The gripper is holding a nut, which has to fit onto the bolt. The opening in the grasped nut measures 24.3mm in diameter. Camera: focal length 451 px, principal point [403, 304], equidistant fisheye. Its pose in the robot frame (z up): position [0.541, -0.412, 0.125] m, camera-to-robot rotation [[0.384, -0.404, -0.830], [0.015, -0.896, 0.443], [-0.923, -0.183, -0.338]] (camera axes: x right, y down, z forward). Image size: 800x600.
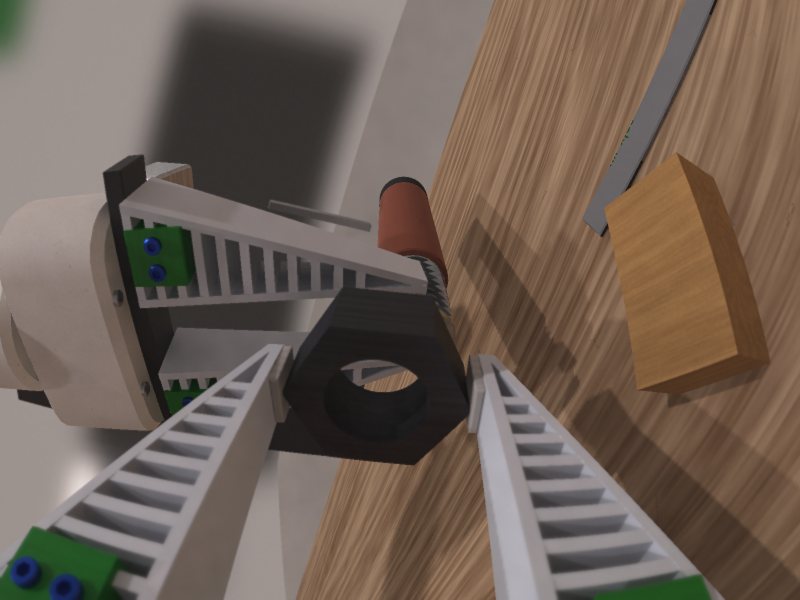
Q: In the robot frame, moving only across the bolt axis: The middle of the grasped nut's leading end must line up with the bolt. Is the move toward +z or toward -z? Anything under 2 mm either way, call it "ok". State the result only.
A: -z
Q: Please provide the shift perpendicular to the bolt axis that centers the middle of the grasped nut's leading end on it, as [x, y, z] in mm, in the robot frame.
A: [-0.3, -2.5, -11.8]
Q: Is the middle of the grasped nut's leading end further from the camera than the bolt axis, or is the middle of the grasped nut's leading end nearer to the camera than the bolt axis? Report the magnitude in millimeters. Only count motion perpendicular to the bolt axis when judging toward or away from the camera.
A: 6 mm nearer
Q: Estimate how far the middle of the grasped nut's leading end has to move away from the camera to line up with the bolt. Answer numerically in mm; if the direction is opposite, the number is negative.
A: 6
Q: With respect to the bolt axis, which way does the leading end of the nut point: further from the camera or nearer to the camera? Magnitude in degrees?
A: 4.6 deg further
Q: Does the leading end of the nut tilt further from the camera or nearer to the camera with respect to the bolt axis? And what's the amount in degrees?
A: 4.6 deg further
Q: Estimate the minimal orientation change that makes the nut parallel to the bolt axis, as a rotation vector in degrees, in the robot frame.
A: [4, 2, -3]
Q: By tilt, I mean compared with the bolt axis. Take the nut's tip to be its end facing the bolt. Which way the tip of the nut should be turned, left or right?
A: It should be turned to the left.
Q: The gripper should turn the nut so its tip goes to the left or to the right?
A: So the tip goes to the left.
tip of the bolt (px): [418, 339]
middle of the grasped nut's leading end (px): [381, 356]
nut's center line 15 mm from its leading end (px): [377, 389]
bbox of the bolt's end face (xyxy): [382, 308, 453, 367]
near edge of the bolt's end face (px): [417, 308]
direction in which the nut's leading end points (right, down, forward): [0.02, -0.44, 0.90]
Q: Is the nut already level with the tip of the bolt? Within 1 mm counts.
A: no
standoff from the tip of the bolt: 15 mm
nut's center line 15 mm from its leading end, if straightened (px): [381, 393]
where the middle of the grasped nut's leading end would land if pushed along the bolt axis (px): [381, 324]
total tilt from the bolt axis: 5.5 deg
